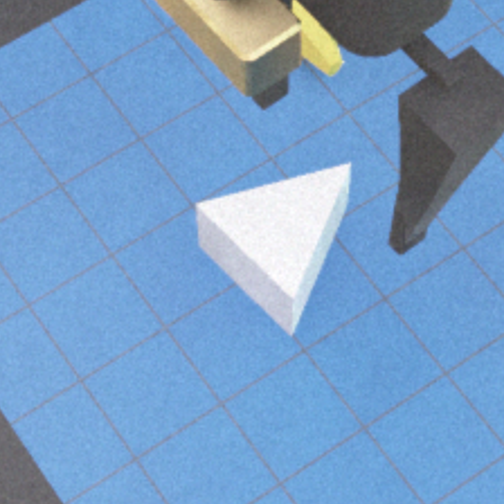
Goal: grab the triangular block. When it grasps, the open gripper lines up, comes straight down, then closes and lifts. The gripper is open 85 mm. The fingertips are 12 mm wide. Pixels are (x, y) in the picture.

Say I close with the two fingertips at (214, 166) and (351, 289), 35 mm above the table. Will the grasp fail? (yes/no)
no
